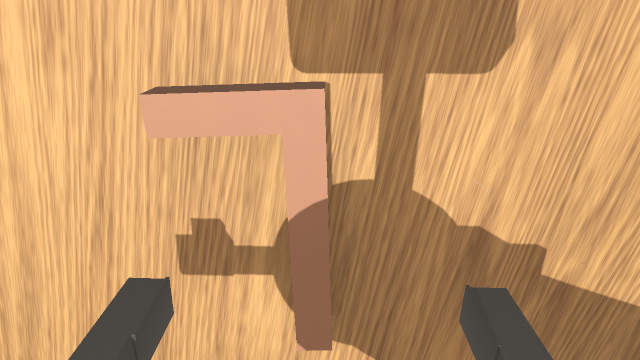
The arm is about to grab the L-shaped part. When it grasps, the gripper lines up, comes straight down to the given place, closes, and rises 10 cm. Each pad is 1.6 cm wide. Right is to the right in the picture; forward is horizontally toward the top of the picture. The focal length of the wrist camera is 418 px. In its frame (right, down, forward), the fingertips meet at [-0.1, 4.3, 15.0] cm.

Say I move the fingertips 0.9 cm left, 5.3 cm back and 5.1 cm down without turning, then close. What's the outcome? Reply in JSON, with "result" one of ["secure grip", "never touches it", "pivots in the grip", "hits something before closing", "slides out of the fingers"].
{"result": "secure grip"}
